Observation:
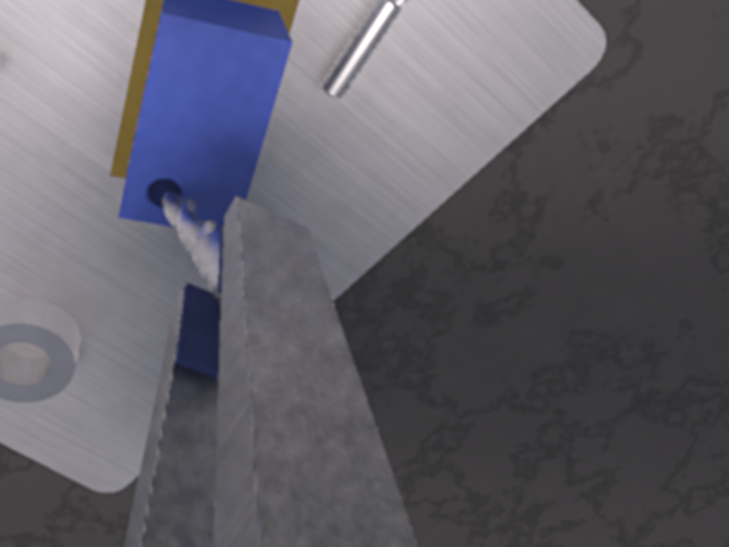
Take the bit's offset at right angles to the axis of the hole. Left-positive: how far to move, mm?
4.1 mm
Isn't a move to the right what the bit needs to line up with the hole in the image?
No
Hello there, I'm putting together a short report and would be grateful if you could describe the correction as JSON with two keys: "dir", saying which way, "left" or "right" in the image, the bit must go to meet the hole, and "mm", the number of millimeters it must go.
{"dir": "left", "mm": 4.1}
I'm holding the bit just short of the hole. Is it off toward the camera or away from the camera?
It's off toward the camera.
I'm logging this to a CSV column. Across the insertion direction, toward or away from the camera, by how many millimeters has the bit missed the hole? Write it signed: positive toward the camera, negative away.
4.1
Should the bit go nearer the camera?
No
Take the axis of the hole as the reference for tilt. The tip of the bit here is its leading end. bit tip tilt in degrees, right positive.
-10
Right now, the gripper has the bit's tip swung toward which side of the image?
Left
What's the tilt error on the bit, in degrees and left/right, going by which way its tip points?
10° left
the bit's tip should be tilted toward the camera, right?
yes
